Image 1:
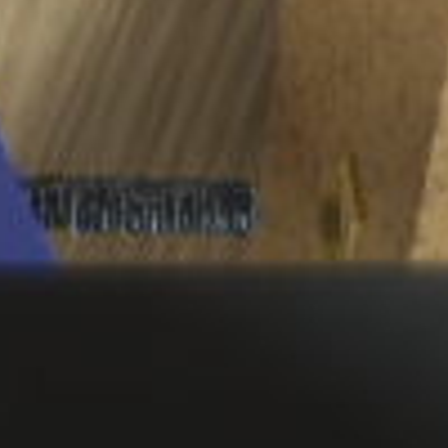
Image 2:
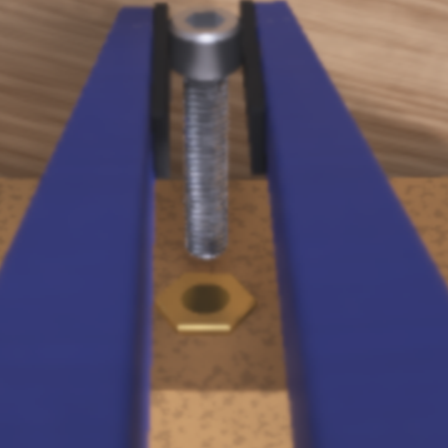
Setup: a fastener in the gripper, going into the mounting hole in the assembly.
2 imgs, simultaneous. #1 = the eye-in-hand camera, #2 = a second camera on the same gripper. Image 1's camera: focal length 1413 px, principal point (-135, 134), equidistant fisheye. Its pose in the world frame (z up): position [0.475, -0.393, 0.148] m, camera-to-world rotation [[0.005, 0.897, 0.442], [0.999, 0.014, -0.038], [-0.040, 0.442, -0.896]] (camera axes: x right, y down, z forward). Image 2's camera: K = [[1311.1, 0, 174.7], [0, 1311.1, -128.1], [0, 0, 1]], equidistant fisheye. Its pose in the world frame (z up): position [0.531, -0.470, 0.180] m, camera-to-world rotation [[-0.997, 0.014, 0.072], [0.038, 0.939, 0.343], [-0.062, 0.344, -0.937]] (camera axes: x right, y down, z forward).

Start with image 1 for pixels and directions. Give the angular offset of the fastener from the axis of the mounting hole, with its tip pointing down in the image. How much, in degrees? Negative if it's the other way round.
1
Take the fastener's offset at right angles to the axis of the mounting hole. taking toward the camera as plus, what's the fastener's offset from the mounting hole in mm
-1.7 mm
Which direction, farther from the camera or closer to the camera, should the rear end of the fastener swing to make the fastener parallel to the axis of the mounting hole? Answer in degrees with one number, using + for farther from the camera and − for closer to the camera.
1
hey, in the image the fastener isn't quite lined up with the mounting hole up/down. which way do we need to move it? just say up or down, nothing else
down
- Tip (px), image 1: (250, 208)
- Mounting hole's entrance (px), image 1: (330, 222)
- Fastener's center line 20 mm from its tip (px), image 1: (42, 202)
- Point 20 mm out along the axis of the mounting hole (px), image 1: (124, 220)
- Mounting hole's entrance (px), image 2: (205, 298)
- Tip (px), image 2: (206, 246)
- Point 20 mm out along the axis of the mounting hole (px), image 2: (201, 180)
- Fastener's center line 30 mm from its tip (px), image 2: (205, 56)
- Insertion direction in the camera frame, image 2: [0.04, 0.94, 0.34]
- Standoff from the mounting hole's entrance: 7.5 mm
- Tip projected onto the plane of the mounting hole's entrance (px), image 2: (207, 289)
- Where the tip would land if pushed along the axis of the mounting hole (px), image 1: (325, 209)
